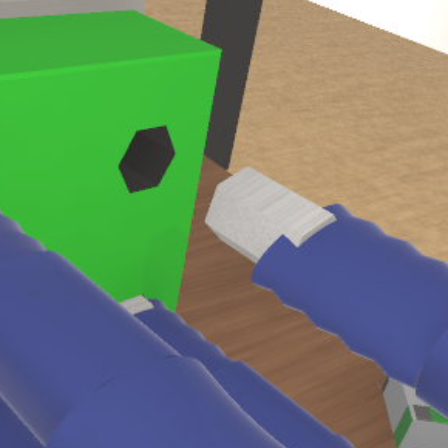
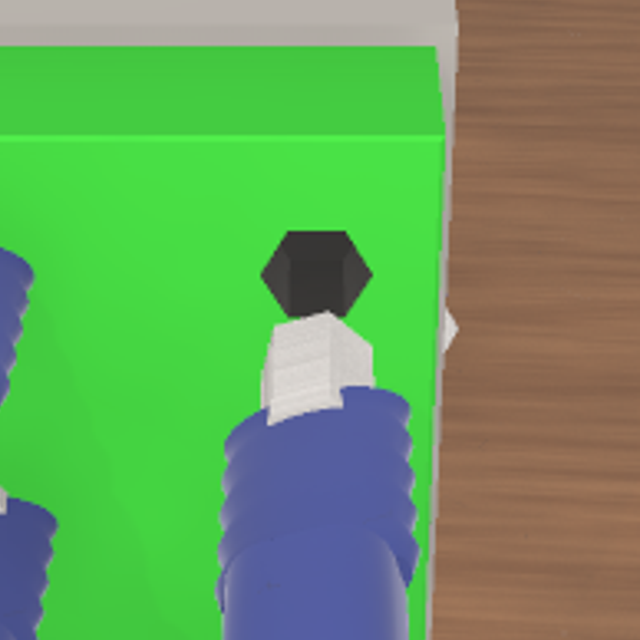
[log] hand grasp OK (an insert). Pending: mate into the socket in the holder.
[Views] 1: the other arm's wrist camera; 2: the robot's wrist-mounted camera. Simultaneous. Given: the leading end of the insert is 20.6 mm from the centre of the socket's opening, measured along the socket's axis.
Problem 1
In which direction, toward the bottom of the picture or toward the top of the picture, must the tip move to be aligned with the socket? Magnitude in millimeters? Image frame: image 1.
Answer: Down, 1.3 mm
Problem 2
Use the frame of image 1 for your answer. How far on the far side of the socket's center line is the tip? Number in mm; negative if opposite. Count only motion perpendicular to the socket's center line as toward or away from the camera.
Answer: -0.8
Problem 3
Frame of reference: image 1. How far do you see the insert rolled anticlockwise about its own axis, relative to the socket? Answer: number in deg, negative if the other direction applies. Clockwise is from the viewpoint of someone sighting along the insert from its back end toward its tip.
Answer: 17
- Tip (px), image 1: (232, 203)
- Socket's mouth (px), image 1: (147, 159)
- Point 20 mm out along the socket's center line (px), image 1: (227, 210)
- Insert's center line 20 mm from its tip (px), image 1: (332, 265)
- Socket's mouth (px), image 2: (316, 275)
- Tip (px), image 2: (316, 358)
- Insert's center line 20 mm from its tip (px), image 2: (316, 465)
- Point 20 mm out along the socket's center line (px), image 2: (316, 368)
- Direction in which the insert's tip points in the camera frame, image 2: [0.00, -0.63, 0.78]
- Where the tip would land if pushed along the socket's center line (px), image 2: (316, 263)
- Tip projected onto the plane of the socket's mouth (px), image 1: (148, 151)
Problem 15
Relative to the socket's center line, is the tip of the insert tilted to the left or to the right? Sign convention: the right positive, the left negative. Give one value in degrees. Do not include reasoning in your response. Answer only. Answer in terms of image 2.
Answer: 0
